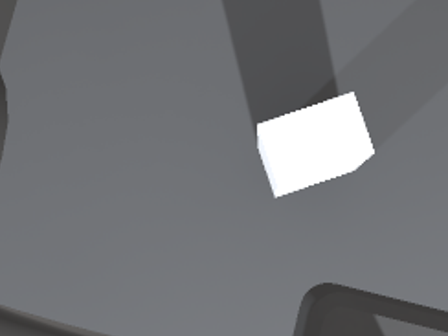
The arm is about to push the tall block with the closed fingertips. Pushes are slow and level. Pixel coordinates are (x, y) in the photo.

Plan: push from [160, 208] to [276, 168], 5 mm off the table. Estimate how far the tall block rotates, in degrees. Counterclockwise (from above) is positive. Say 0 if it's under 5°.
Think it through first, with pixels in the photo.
In the photo, it goes mostly right.
The center of mass is at [310, 150]. Projected to the push's height, it's at [306, 157].
The push's line passes through the center of mass.
Pushing right, through the center of mass, slides it with almost no turn.
Answer: 0
